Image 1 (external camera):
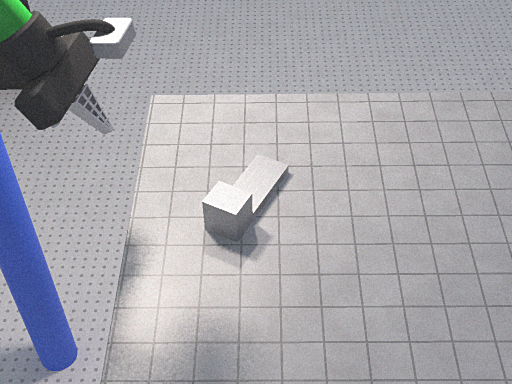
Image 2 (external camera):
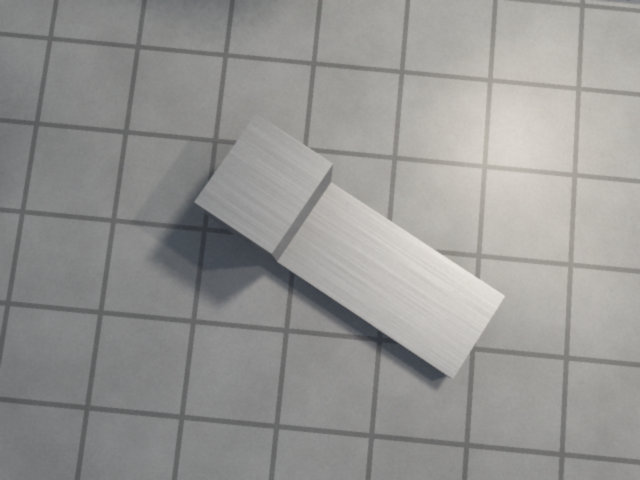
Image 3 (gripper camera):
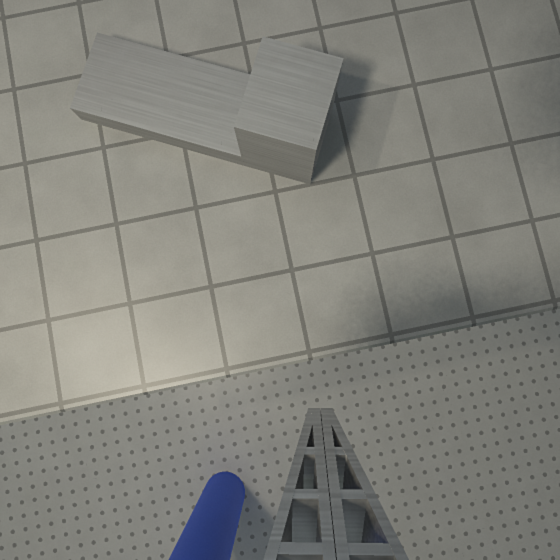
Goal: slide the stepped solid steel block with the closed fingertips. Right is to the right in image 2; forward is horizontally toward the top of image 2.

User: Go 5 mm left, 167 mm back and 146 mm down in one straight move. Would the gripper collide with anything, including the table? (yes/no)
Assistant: yes
